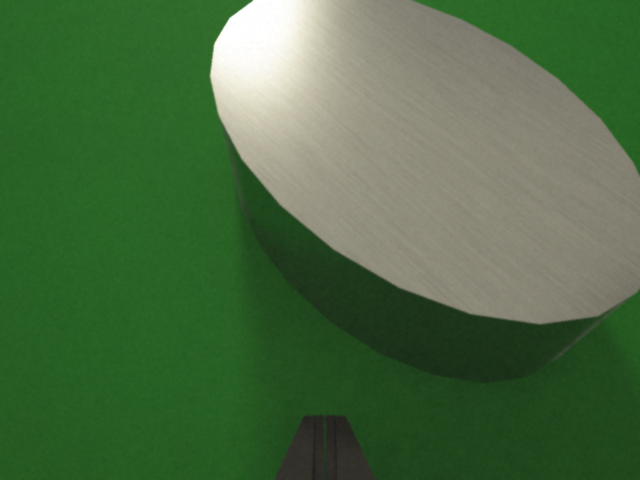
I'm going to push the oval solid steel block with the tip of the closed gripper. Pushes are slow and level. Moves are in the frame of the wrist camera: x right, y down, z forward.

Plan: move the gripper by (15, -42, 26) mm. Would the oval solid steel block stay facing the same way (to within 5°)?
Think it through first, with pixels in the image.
The push goes from (324, 421) to (376, 239).
In the image, it goes mostly up.
The center of mass is at (398, 169). Projected to the push's height, it's at (394, 186).
The push's line passes through the center of mass.
Pushing up, through the center of mass, slides it with almost no turn.
Answer: Yes
